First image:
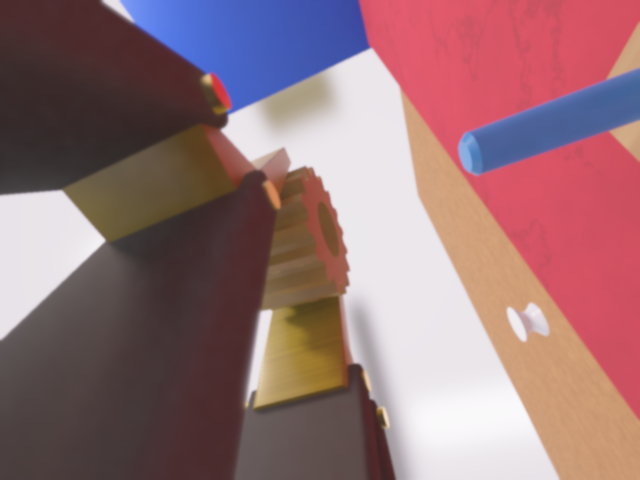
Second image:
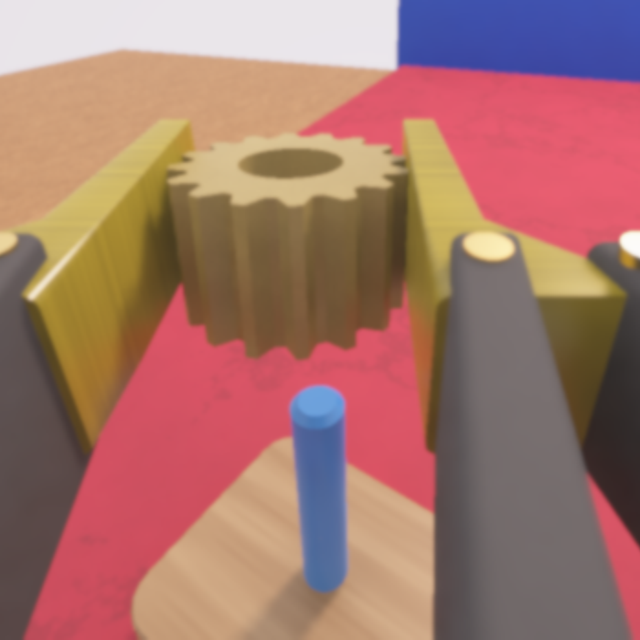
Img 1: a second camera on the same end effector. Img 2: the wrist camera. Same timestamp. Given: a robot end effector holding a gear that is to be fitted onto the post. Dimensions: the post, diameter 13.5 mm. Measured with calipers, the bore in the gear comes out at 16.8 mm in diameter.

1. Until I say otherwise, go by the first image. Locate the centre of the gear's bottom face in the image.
(329, 229)
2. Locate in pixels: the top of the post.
(465, 156)
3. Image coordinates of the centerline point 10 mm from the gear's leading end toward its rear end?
(297, 238)
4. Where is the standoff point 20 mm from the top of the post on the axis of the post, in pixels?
(400, 179)
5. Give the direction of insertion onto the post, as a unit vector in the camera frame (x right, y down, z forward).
[0.93, -0.31, -0.22]
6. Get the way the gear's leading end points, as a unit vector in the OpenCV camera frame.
[0.92, -0.27, -0.28]
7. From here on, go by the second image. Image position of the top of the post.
(317, 400)
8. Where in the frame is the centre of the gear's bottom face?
(297, 291)
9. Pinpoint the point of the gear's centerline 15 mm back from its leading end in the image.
(293, 213)
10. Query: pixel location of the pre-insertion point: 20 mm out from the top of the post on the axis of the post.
(313, 335)
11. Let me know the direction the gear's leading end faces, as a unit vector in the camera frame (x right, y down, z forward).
[-0.01, 0.93, 0.36]
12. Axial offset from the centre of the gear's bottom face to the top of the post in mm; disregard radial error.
44 mm
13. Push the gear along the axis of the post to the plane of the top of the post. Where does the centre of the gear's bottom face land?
(308, 462)
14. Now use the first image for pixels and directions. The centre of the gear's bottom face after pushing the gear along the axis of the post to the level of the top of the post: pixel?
(492, 173)
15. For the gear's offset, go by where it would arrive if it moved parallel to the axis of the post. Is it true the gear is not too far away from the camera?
Yes
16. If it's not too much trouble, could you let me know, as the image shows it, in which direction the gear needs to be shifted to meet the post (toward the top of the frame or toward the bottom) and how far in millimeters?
Toward the top of the frame, 7 mm
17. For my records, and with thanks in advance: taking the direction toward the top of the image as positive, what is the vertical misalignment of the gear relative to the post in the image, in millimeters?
-7 mm
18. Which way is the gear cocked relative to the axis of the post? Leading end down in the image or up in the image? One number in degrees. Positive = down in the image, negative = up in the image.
1.9
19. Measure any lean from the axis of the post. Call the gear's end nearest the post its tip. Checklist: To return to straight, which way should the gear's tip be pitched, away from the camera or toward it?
The tip should be pitched 4.0° away from the camera.
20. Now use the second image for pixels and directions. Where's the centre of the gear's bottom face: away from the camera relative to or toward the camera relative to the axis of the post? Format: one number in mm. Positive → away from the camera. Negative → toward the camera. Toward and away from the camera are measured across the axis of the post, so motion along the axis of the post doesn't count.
-17
